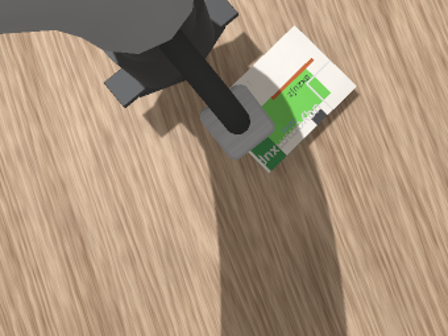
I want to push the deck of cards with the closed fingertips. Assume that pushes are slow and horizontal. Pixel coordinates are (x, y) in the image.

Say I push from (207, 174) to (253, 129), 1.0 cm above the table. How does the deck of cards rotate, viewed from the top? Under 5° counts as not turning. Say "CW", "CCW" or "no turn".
no turn
